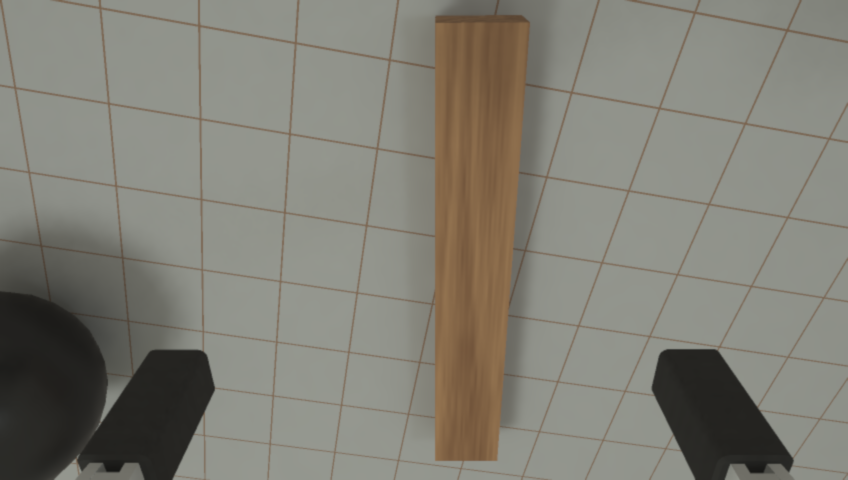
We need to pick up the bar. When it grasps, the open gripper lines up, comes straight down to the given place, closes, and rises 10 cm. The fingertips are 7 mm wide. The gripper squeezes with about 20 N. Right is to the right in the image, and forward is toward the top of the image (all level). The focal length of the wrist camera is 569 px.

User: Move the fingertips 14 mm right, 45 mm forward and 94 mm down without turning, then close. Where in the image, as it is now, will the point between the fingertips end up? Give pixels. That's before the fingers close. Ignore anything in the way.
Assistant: (482, 21)

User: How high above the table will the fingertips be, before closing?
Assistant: 9 mm

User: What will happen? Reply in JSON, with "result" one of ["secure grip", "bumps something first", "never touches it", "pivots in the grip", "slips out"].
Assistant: {"result": "secure grip"}

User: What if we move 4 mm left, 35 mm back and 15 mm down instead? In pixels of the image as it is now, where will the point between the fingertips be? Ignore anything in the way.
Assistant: (411, 446)

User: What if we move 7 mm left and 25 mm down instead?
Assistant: (400, 291)

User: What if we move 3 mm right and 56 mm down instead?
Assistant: (442, 224)

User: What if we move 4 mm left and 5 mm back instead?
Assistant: (407, 390)

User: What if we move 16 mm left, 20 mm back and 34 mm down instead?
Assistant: (366, 337)

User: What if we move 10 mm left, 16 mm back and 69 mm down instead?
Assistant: (395, 252)

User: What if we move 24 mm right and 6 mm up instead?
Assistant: (579, 395)
